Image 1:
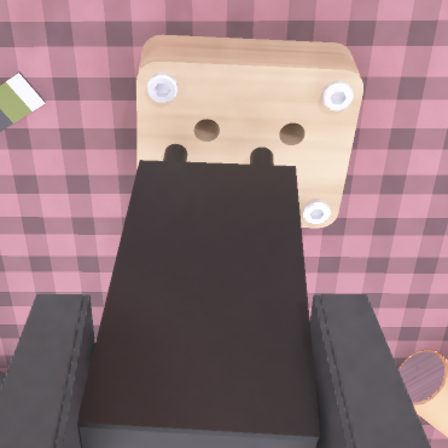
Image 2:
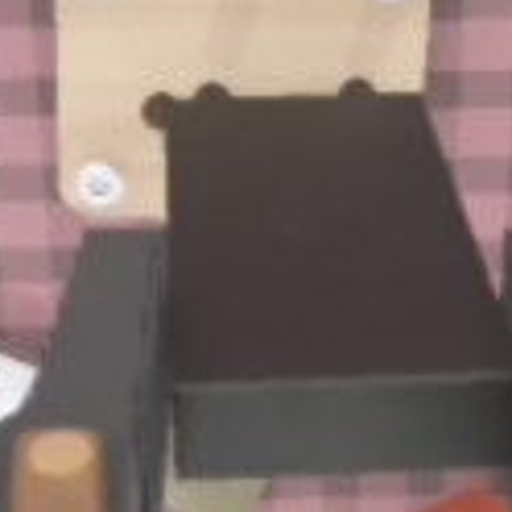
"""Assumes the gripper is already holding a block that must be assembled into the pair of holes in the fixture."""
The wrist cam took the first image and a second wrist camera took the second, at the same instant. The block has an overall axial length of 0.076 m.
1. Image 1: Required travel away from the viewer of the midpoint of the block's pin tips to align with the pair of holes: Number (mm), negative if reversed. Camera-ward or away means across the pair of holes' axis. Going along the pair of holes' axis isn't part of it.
-3.2

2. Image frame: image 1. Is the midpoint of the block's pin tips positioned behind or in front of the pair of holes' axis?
behind

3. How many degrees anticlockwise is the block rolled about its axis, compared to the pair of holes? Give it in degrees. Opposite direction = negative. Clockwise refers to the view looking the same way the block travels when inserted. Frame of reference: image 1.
2.3

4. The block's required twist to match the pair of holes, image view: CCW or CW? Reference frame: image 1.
CW

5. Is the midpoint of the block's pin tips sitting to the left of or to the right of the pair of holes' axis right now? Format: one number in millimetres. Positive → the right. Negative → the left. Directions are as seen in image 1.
-7.0

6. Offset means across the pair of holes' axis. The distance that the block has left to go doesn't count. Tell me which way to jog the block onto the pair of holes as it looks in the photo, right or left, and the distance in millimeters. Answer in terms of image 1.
Right, 7.0 millimeters

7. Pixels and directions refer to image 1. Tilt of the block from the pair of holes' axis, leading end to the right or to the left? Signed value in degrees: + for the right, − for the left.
3.1

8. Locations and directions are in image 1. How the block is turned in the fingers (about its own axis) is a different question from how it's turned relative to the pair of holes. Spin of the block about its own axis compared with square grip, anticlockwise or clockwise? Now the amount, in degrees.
0.0°

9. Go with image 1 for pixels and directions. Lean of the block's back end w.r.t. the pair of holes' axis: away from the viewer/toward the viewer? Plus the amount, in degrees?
away, 0.4°
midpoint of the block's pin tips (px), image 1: (218, 153)
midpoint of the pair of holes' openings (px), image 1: (249, 132)
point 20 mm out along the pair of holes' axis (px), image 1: (254, 183)
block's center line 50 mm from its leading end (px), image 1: (206, 317)
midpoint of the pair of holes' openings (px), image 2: (233, 113)
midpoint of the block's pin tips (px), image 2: (284, 95)
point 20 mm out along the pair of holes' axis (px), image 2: (232, 182)
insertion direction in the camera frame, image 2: [-0.02, -0.45, 0.89]
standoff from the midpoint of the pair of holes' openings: 2.9 mm
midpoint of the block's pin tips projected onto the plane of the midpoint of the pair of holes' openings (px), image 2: (283, 86)
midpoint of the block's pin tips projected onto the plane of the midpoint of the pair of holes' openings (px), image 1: (218, 147)

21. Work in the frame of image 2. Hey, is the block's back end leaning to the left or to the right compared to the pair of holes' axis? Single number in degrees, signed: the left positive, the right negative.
-3.1

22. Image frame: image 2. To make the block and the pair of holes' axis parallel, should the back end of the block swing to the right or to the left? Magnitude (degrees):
left, 3.1°
